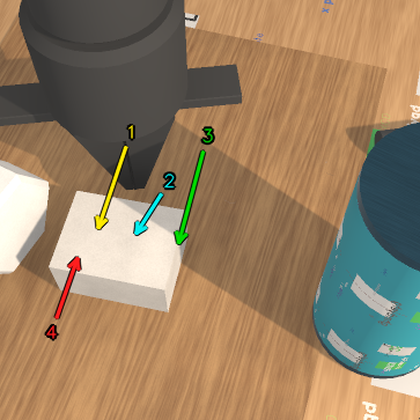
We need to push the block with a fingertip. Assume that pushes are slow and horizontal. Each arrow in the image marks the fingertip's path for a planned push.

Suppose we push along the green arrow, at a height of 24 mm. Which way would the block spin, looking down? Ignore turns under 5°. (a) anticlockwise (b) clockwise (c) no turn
b
